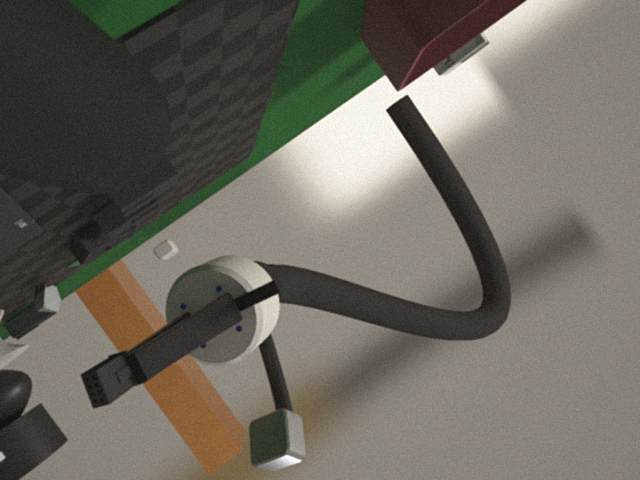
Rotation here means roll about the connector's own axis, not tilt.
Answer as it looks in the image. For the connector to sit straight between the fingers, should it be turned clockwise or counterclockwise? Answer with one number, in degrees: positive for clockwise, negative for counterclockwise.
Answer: -8
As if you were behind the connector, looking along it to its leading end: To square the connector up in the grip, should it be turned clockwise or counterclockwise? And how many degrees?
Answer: clockwise, 8°
